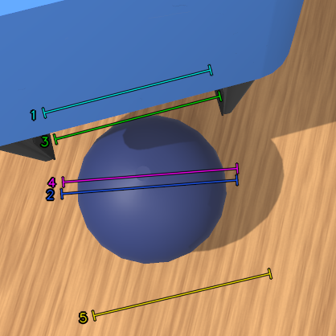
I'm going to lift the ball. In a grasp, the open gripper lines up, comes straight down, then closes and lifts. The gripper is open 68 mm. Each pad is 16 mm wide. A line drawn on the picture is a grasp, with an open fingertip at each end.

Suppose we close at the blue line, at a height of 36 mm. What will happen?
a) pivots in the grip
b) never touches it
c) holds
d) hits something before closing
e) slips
c
